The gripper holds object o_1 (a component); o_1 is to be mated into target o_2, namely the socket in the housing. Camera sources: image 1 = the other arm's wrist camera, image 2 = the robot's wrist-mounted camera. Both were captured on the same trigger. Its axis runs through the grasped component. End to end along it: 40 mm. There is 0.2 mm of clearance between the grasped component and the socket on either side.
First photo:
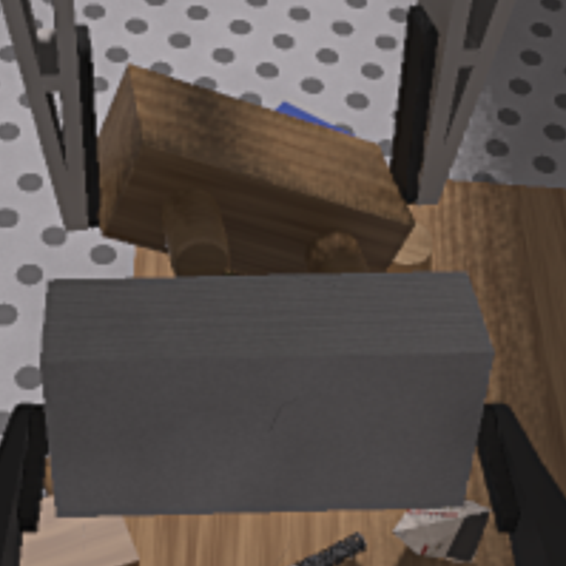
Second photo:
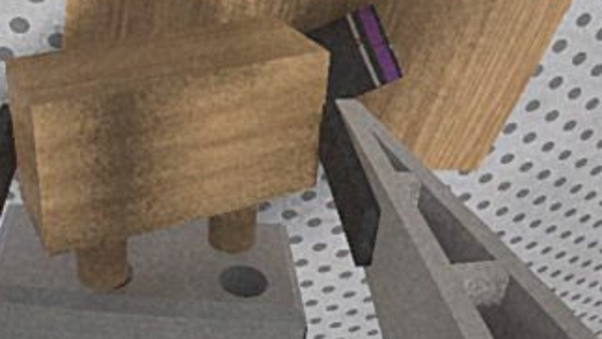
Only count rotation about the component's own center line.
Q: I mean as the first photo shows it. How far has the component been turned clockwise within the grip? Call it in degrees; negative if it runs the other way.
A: +23.0
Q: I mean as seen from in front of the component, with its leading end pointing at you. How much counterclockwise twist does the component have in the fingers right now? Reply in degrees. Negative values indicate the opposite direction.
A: -23.0
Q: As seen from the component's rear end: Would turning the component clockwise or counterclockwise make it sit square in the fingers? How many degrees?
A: 23.0° clockwise
